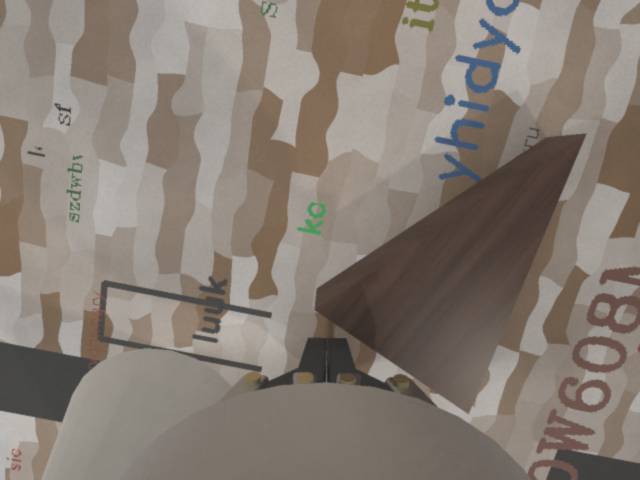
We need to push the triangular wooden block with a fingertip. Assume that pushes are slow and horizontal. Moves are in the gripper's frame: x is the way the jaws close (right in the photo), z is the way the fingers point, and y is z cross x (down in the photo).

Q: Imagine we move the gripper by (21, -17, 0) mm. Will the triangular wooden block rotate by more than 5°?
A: No

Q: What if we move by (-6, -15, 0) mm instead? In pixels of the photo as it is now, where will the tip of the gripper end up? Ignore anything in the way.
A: (310, 323)

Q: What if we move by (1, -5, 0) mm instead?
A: (330, 348)
